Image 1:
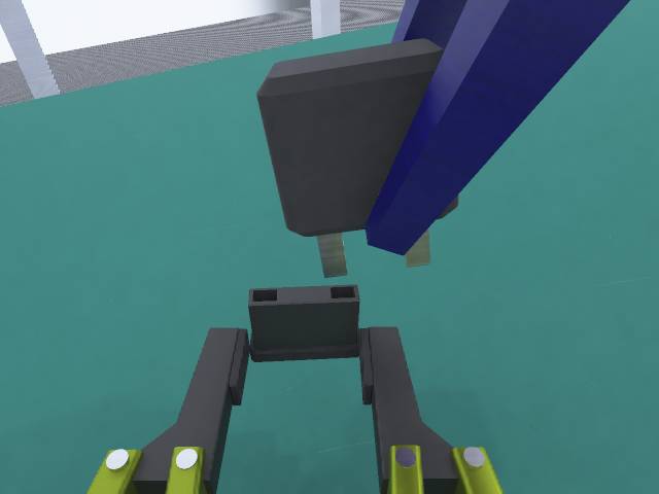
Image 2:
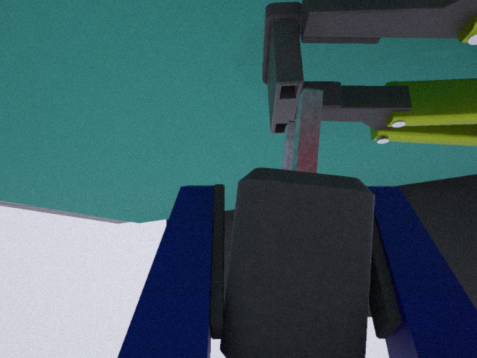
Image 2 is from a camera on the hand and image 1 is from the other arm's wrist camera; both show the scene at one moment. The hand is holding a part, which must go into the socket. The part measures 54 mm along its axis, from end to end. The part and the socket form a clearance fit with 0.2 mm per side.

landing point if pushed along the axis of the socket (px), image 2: [298, 73]
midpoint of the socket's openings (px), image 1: [304, 293]
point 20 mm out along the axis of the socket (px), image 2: [290, 177]
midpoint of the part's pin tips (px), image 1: [376, 268]
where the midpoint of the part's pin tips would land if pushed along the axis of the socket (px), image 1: [374, 294]

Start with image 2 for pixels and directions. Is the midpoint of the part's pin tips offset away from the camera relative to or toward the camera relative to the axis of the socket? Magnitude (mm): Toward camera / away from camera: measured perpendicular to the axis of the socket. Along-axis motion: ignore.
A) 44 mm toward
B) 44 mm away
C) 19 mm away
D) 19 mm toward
D

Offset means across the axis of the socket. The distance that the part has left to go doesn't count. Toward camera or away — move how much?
19 mm away from the camera.
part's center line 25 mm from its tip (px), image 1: [366, 183]
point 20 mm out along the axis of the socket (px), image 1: [301, 238]

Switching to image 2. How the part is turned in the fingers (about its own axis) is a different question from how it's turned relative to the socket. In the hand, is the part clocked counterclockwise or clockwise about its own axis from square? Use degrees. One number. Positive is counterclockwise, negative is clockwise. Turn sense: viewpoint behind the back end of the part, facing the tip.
0
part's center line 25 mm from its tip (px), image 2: [292, 216]

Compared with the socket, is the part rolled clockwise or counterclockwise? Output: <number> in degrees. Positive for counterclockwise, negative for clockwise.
-3

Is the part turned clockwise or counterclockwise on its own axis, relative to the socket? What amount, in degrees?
clockwise, 3°
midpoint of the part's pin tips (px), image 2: [301, 110]
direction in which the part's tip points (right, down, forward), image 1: [0.15, 0.85, 0.50]

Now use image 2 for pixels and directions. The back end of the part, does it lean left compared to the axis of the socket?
yes

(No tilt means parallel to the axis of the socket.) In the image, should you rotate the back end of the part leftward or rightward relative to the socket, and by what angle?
Rightward, 10°

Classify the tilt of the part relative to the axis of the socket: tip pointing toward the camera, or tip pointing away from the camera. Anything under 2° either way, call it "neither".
toward

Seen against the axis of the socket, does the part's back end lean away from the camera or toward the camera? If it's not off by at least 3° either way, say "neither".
away
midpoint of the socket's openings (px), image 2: [285, 111]

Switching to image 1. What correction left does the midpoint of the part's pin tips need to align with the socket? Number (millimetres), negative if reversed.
+20

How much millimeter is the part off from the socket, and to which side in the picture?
20 mm to the right
